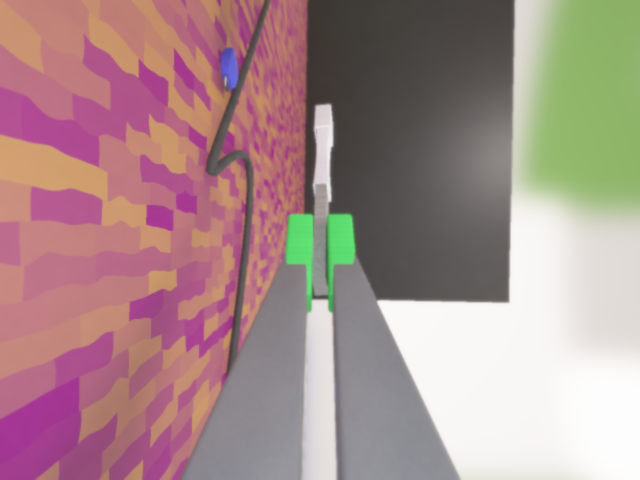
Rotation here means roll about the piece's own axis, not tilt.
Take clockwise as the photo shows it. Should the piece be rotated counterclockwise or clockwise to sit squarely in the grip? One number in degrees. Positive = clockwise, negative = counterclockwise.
6
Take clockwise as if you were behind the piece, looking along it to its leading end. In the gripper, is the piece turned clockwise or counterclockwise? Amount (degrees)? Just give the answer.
Counterclockwise, 6°
